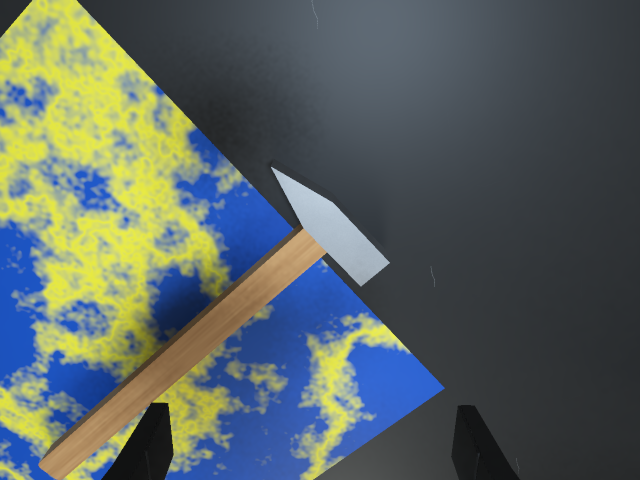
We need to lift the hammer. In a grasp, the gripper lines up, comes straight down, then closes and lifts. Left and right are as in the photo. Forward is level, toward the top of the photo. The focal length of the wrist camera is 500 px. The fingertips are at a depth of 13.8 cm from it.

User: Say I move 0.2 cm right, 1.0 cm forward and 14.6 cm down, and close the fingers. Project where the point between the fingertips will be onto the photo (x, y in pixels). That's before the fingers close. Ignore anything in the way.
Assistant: [319, 228]

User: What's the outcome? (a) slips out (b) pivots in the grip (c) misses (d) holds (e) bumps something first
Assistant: c
